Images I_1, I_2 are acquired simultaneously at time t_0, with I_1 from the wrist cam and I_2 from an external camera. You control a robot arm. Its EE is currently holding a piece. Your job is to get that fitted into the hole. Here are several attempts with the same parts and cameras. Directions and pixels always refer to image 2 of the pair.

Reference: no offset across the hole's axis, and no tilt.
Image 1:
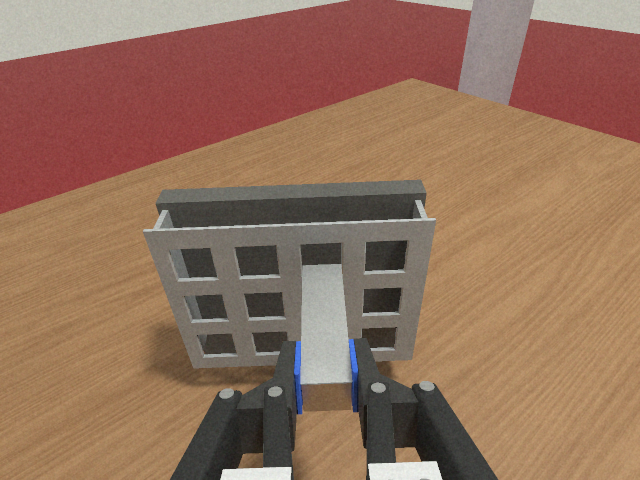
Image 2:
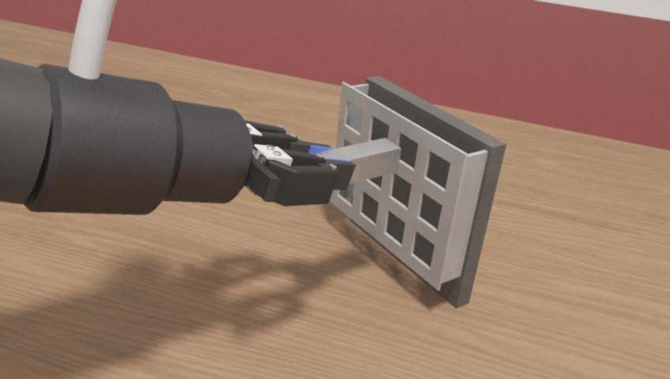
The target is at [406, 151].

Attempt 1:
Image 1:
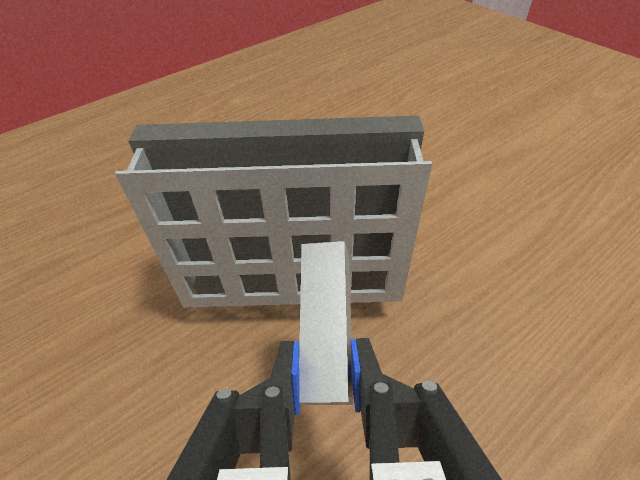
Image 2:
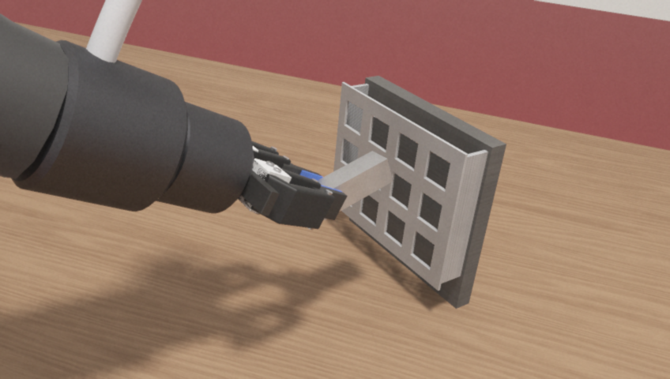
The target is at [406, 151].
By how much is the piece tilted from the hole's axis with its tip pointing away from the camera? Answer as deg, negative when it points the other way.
-11
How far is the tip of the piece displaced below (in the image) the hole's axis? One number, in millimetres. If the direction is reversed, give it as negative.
6.1
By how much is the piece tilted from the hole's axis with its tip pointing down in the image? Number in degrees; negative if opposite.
-14
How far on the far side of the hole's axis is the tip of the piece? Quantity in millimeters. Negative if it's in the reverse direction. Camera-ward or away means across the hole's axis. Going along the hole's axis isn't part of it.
-5.2

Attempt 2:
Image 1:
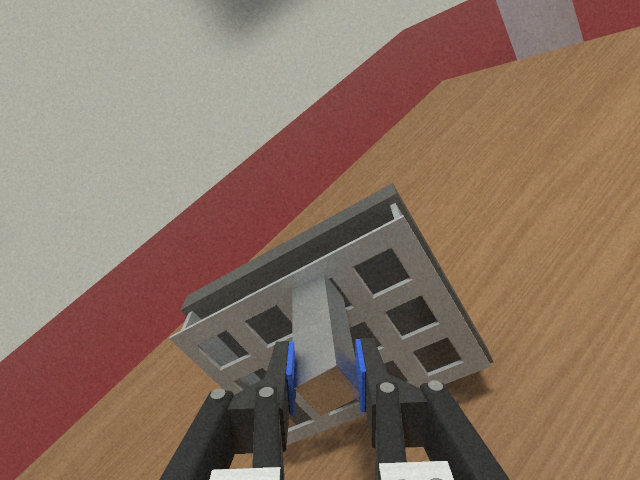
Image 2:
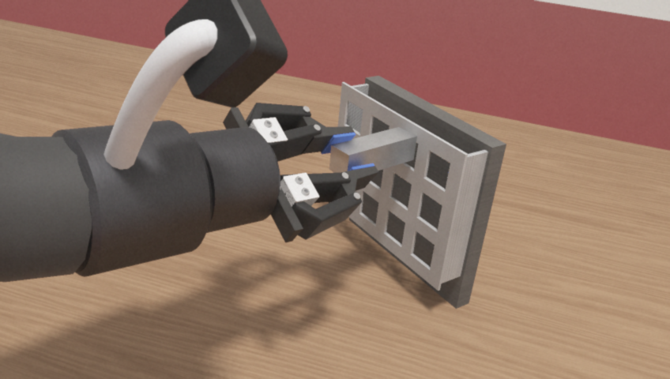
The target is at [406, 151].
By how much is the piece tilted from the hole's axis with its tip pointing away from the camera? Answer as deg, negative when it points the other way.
5
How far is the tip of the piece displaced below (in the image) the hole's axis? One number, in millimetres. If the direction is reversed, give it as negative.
-5.4
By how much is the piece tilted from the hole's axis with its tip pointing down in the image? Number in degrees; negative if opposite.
-2
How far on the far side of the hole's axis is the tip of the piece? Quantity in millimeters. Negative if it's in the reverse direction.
-3.7

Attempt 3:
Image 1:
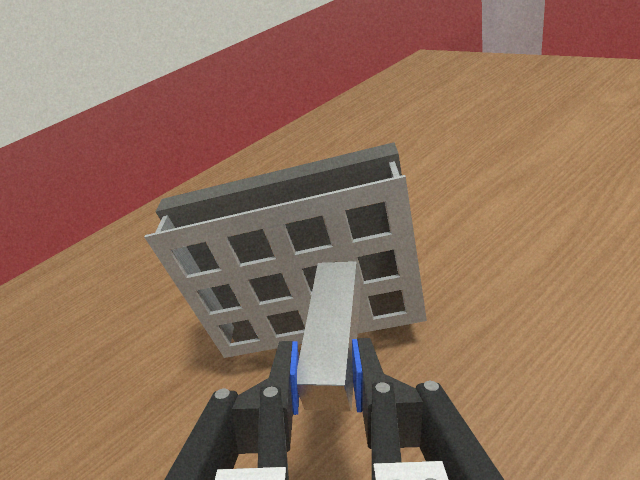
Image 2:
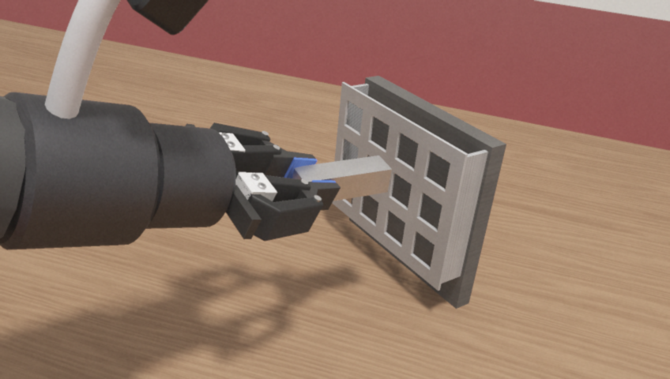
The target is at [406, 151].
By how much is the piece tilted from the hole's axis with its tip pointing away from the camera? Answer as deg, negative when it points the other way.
-8
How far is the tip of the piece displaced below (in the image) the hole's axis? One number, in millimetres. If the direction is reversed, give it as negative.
11.3
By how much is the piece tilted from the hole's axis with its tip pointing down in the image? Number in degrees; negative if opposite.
5
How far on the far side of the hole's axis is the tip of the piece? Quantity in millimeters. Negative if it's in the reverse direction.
-9.6
